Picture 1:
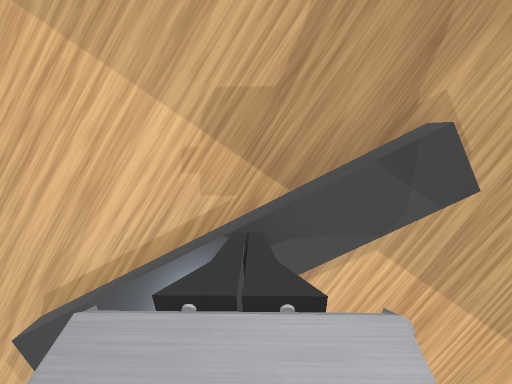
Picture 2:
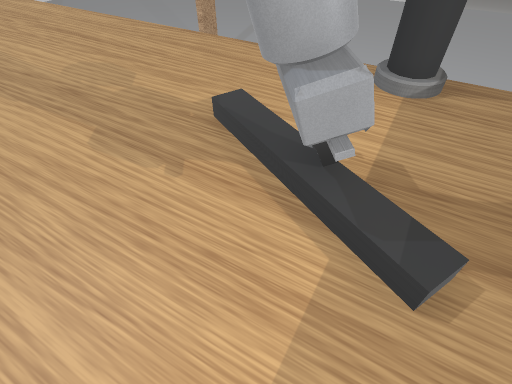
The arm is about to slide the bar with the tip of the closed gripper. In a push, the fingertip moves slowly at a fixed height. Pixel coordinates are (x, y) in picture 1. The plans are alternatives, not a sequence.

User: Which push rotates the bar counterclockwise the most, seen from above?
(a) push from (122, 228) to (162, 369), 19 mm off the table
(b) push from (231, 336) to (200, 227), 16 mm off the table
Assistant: (a)
